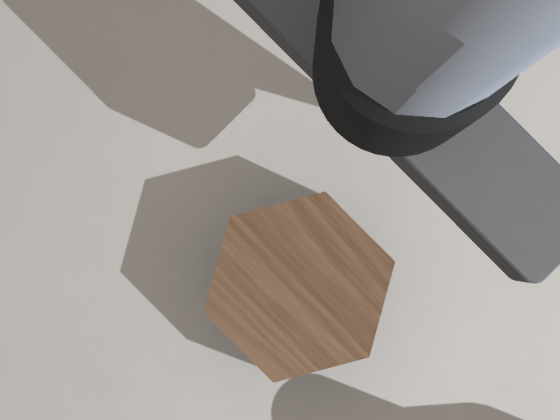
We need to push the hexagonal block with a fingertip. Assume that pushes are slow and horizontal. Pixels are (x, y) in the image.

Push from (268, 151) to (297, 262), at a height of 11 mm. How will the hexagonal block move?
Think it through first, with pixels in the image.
In the image, it goes mostly down.
The center of mass is at (299, 285).
The push's line passes through the center of mass.
Pushing down, through the center of mass, slides it with almost no turn.
Answer: It slides along with almost no turn.
